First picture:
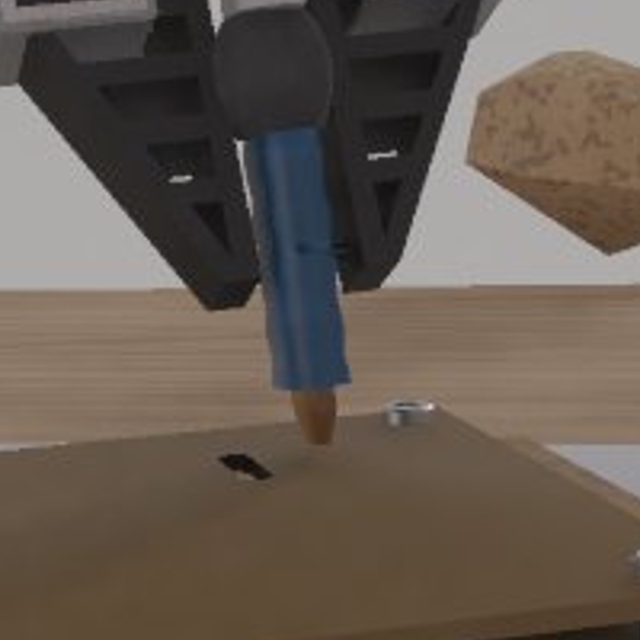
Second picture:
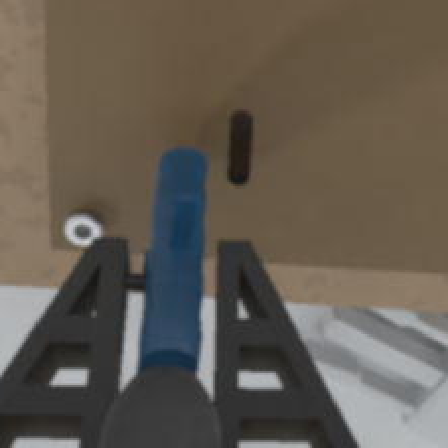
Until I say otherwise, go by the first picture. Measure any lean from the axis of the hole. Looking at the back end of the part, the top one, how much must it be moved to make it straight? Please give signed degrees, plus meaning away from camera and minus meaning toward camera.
-8°

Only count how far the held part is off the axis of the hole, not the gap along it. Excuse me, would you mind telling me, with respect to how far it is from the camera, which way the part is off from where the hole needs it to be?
Too far from the camera

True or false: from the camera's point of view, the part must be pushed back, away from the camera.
False

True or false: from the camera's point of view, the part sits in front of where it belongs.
False

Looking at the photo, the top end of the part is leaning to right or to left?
left

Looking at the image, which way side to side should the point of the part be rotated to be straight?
Left

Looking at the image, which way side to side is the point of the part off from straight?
Right

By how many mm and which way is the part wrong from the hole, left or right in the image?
8.0 mm right
